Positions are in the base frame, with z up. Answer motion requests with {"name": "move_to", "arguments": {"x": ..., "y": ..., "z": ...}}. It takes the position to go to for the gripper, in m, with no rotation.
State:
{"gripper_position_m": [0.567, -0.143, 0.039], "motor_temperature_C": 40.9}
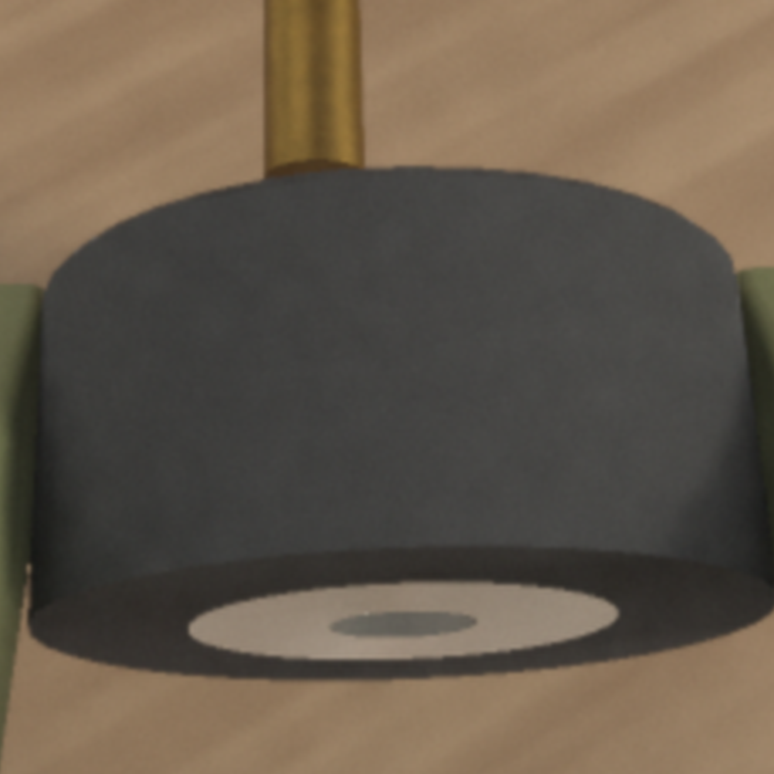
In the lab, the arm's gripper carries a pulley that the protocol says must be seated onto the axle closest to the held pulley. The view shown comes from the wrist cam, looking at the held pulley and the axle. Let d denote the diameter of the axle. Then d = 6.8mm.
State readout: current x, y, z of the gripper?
[0.567, -0.143, 0.039]

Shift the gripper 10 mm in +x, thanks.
{"name": "move_to", "arguments": {"x": 0.577, "y": -0.143, "z": 0.039}}

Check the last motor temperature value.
40.9 C
